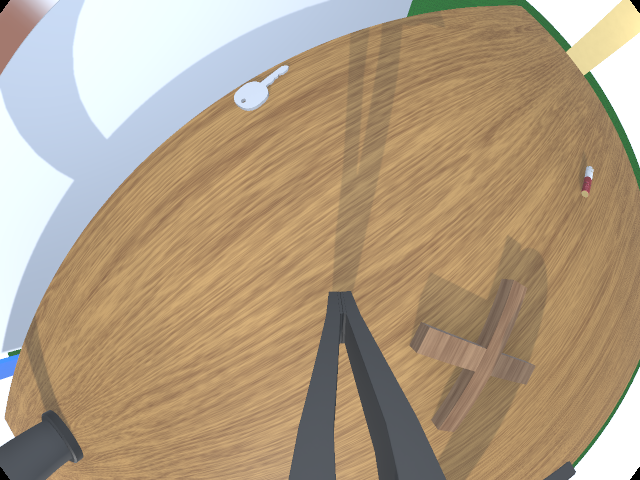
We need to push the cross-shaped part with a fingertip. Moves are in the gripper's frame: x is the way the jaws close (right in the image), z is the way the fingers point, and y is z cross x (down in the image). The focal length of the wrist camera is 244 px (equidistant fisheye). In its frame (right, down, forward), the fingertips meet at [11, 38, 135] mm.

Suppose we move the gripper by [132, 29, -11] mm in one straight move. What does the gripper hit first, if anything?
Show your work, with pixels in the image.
Path of the gripper's tip: [339, 306] to [514, 330]
Height above the table: 10 mm to 10 mm
After 46 mm, a finger hits the cross-shaped part at [424, 338].
Answer: The cross-shaped part

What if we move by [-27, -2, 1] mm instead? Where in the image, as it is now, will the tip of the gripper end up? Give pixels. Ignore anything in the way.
[292, 302]

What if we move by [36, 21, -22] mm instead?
[404, 354]
